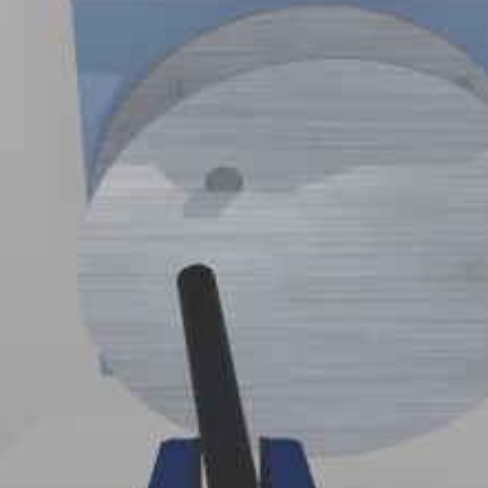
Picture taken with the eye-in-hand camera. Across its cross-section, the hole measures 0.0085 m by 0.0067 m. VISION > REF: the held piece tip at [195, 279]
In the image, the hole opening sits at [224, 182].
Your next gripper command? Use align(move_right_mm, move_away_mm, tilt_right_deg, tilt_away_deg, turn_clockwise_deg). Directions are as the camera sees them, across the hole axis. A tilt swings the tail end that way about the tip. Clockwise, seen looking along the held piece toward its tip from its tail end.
align(5.8, -11.7, -7, 0, 0)
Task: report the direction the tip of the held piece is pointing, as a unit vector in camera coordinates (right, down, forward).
[-0.13, -0.49, 0.86]
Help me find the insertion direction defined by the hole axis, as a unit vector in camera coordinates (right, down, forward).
[0.00, -0.49, 0.87]
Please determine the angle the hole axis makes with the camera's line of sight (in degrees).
31°
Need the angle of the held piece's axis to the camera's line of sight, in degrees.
37°
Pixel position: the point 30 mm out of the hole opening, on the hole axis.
[224, 262]
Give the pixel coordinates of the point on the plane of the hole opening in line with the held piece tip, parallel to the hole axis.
[197, 226]
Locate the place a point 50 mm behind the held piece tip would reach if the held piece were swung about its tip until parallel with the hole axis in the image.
[189, 465]
